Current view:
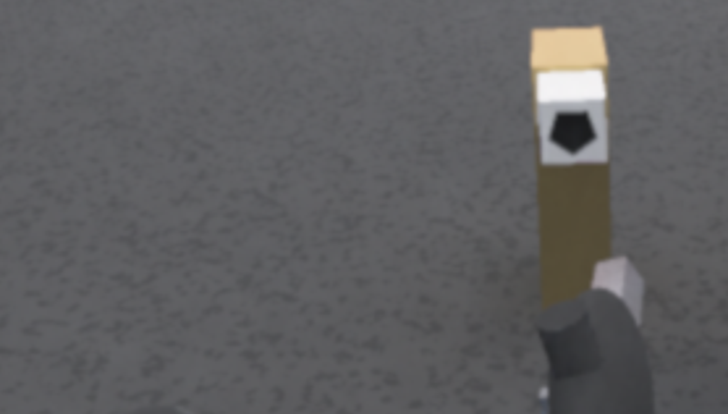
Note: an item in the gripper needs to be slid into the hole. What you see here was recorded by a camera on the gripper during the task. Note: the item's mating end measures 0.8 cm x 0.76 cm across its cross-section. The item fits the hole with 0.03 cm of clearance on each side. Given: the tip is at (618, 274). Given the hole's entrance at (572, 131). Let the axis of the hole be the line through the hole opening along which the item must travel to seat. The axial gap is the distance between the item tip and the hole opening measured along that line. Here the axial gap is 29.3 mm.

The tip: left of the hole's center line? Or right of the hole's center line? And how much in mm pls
Right, 5.4 mm

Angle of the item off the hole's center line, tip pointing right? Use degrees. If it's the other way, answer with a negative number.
7.8

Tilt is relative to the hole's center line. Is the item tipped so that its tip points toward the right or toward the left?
Its tip points toward the right.

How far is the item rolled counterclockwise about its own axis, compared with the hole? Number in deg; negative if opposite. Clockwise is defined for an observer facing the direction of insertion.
15.3

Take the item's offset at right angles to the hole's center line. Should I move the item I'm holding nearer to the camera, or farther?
I should move it nearer.

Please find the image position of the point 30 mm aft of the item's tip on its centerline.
(602, 387)

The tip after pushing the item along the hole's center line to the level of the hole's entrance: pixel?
(607, 197)
